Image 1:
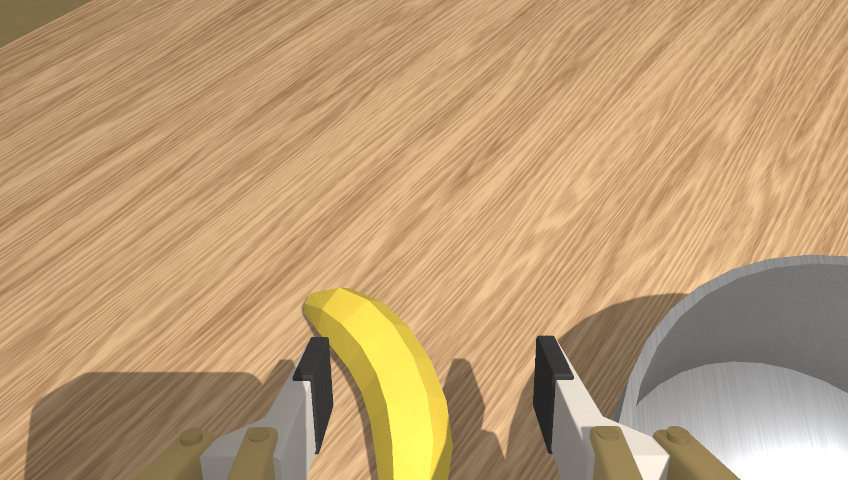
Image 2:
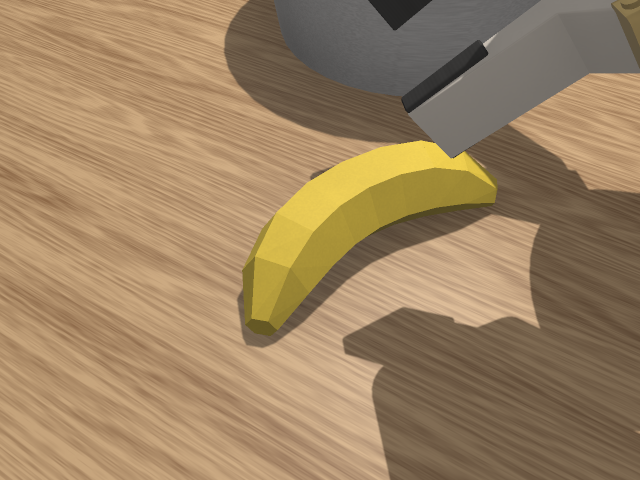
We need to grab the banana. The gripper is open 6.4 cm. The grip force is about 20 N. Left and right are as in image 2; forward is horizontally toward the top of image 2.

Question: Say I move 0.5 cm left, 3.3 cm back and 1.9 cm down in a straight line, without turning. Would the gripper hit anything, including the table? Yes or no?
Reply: No
